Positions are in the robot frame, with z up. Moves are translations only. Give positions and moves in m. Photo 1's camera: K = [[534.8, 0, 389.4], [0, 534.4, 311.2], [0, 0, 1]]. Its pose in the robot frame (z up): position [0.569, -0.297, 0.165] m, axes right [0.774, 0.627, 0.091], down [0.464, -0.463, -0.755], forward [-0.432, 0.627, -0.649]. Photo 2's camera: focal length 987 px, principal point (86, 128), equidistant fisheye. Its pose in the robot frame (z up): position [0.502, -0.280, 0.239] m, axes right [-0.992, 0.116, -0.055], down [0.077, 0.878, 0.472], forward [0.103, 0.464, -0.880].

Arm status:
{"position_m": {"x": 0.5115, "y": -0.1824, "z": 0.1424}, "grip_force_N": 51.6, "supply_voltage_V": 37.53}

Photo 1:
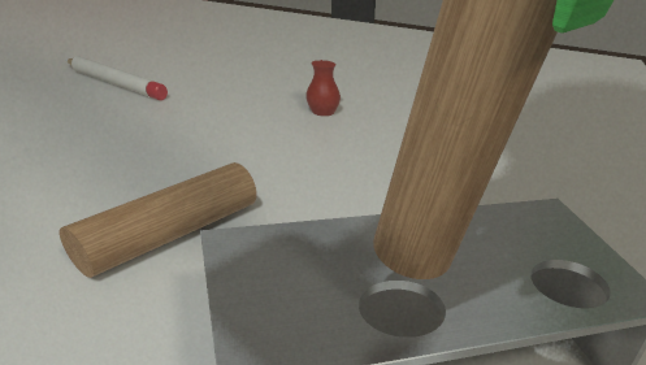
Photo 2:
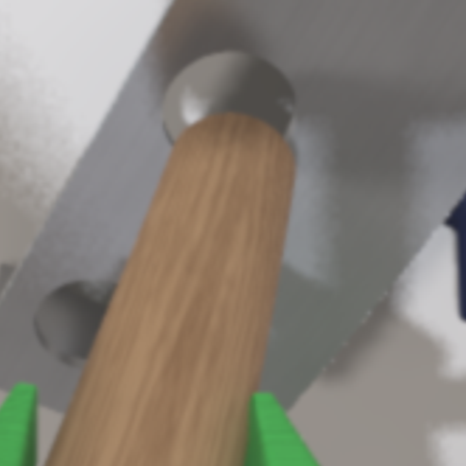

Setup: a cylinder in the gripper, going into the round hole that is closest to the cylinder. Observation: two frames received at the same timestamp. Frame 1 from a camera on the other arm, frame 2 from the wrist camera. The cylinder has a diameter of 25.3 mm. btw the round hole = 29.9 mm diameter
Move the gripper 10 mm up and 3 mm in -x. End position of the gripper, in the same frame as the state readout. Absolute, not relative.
{"x": 0.5085, "y": -0.1824, "z": 0.1524}
